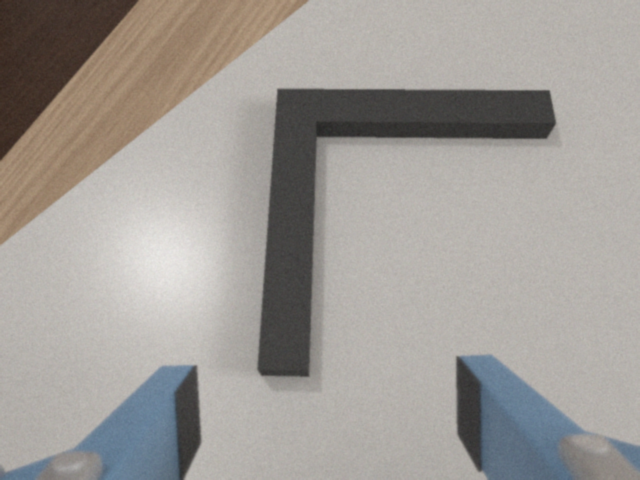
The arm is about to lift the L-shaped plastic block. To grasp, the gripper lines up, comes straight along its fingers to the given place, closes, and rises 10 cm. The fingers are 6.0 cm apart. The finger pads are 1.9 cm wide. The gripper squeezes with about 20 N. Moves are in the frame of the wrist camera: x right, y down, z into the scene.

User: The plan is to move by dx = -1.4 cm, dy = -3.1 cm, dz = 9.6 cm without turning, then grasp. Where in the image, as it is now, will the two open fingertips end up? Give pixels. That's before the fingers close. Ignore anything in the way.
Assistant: (216, 258) and (363, 253)

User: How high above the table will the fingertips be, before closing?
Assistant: 0.9 cm

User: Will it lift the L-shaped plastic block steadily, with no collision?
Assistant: Yes

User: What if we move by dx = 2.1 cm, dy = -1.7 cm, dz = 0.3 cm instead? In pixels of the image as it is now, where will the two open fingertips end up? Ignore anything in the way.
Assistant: (291, 329) and (542, 320)

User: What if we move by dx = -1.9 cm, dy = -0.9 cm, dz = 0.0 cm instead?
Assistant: (117, 365) and (373, 357)

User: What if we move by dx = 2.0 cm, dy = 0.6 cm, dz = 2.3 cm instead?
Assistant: (289, 402) and (507, 395)
